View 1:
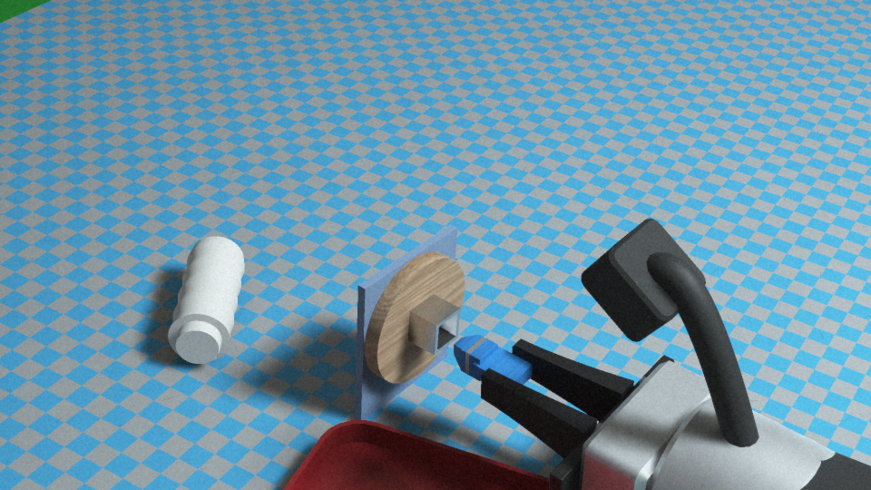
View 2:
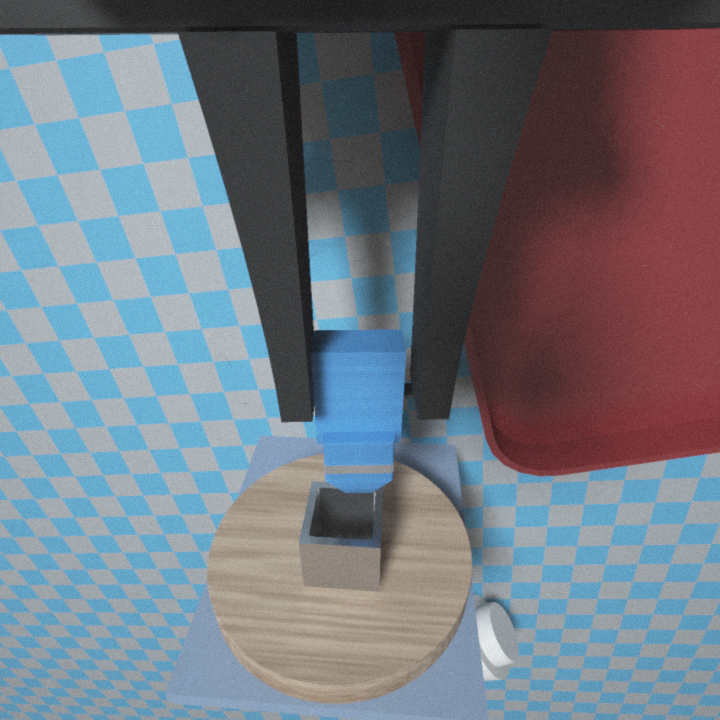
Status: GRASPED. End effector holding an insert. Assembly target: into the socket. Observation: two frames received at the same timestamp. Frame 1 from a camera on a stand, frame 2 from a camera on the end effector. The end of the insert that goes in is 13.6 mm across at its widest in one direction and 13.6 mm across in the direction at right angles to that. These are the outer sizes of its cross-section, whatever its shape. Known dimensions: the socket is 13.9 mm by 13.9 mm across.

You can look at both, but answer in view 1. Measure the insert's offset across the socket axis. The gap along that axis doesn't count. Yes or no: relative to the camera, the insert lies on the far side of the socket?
No

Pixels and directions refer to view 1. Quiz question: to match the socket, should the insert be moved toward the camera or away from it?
Away from it

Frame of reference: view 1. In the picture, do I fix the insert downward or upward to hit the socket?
Fix it upward in the picture.

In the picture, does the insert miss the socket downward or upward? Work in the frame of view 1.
It misses downward in the picture.

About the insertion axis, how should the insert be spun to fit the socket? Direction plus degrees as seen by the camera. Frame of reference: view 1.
CW 6°

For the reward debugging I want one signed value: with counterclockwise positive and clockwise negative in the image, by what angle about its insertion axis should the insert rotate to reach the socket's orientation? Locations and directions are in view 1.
-6°
